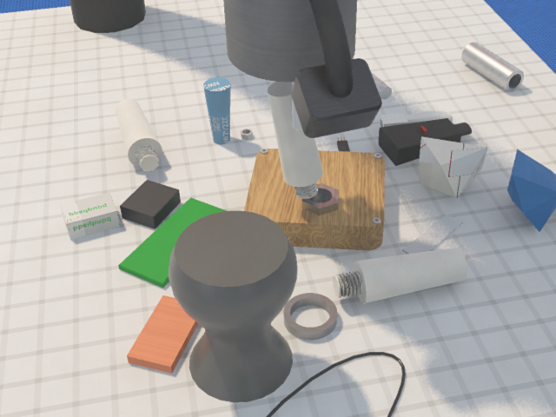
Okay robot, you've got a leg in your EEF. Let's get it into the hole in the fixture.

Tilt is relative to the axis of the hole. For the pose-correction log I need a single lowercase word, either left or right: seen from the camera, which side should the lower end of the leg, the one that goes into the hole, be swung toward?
left
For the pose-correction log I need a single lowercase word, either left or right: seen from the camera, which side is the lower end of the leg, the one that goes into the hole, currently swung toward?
right
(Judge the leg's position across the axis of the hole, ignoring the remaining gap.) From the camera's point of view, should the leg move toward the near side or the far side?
Toward the far side.
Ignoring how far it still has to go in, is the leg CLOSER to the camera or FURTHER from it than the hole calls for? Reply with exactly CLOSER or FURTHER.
CLOSER
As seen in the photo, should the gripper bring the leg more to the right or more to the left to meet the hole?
It should bring it more to the right.
